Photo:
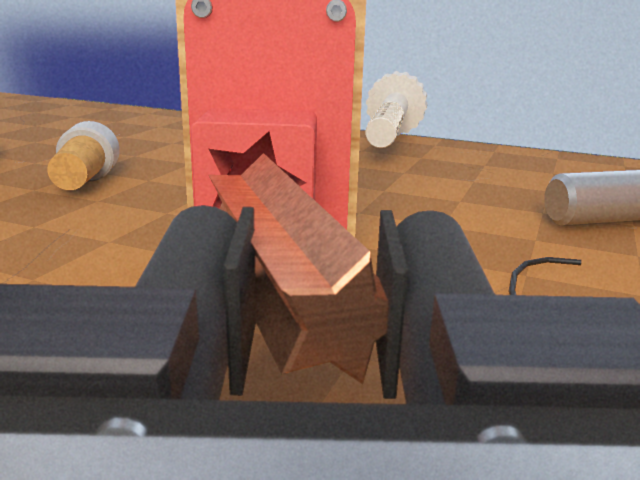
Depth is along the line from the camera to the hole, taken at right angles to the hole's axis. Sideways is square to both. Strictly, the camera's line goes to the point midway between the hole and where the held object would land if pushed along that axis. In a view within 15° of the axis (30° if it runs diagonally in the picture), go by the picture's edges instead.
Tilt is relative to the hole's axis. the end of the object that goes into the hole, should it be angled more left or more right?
right
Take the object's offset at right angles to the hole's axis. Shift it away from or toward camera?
Away
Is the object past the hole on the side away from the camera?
No
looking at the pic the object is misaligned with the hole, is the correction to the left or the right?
to the left
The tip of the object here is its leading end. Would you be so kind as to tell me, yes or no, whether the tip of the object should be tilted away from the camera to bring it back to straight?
No
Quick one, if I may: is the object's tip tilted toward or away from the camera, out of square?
Away
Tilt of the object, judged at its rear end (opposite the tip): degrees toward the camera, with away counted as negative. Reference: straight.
9°
